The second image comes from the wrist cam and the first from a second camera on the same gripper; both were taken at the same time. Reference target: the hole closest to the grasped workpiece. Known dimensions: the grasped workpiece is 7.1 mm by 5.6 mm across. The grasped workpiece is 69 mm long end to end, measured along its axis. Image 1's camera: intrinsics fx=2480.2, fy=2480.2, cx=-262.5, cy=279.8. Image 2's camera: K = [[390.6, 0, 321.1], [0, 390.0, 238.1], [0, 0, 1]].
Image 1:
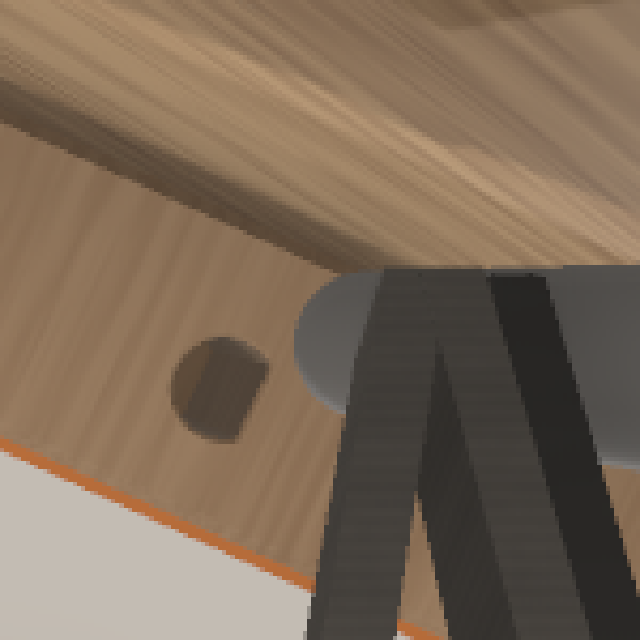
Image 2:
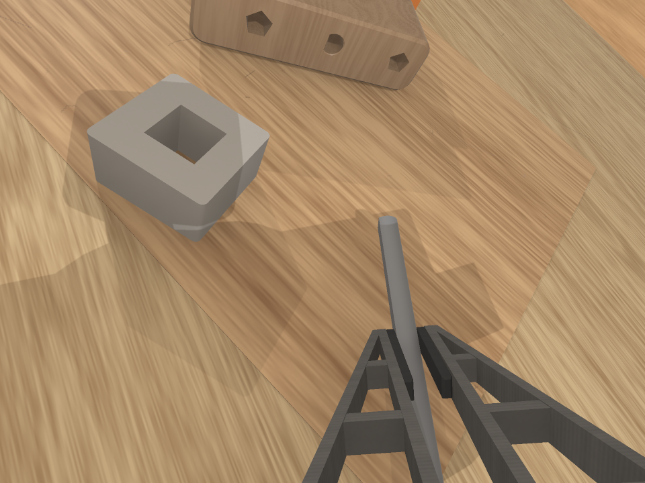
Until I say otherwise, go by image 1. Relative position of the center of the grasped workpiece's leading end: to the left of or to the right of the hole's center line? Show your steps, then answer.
Leading end at [366, 344], hole at [224, 388]
Gap along the axis ≈ 76.9 mm
Pushed straight in, it lands at [156, 309]
Its miss has a component of 68.2 px to the left
Scale that way ≈ 12.66 px/mm
Offset = 68.2 / 12.66 = 5.4 mm
So: Left
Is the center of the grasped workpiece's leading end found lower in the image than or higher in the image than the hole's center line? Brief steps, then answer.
Leading end at [366, 344], hole at [224, 388]
Gap along the axis ≈ 76.9 mm
Pushed straight in, it lands at [156, 309]
Its miss has a component of 78.3 px toward the top of the picture
Scale that way ≈ 12.58 px/mm
Offset = 78.3 / 12.58 = 6.2 mm
So: Higher
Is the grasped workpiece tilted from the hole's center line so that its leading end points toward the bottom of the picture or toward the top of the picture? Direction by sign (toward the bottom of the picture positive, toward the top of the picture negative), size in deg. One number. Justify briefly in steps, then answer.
Leading end at [366, 344]
30 mm back along its center line: [590, 362]
If it were straight, that would be at [545, 374]
The difference has a component of 11.7 px toward the top of the picture
At about 27.46 px/mm, that's 11.7 / 27.46 = 0.4 mm
Its back end leans asin(0.4 / 30) = 1° that way, so its leading end points toward the bottom of the picture
So: +1
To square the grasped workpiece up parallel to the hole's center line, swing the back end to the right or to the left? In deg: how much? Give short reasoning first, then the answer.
Leading end at [366, 344]
30 mm back along its center line: [590, 362]
If it were straight, that would be at [545, 374]
The difference has a component of 45.5 px to the right
At about 27.79 px/mm, that's 45.5 / 27.79 = 1.6 mm
Its back end leans asin(1.6 / 30) = 3° that way, so its leading end points to the left
So: 3° left
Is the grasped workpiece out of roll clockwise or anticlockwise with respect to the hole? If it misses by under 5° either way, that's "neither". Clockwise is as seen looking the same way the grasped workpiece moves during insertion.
Anticlockwise
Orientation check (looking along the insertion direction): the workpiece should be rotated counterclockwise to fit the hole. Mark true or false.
False
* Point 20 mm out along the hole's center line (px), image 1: [269, 403]
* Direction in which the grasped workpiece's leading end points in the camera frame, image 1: [-0.02, 0.00, 1.00]
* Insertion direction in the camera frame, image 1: [0.04, -0.01, 1.00]
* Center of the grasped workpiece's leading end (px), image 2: [385, 222]
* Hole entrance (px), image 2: [333, 44]
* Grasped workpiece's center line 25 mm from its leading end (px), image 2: [397, 302]
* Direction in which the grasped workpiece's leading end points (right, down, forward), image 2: [-0.06, -0.88, 0.48]
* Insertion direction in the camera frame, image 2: [-0.11, -0.86, 0.49]
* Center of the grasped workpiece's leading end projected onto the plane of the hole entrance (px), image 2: [347, 57]
